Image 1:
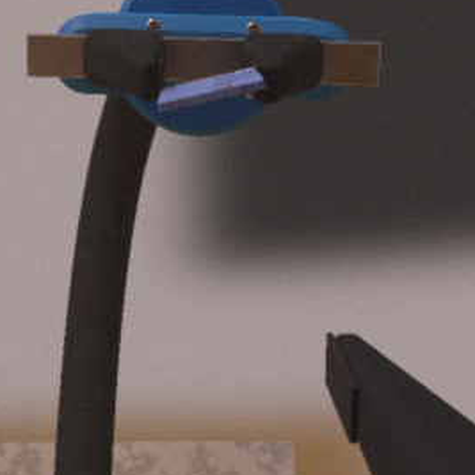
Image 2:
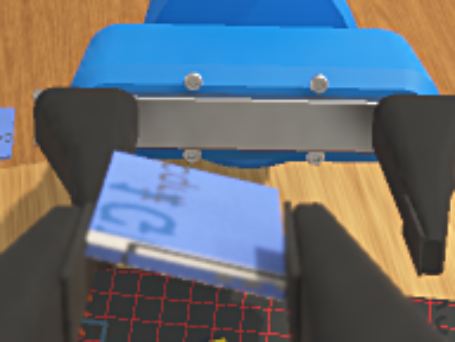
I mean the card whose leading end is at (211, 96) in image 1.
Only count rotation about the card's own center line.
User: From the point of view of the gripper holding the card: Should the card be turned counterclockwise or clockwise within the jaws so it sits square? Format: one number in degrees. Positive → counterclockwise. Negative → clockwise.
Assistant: 14
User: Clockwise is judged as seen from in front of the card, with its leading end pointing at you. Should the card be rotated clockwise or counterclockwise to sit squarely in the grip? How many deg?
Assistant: 14° clockwise
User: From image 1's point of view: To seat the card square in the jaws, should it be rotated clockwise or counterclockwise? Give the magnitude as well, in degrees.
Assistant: 14° clockwise
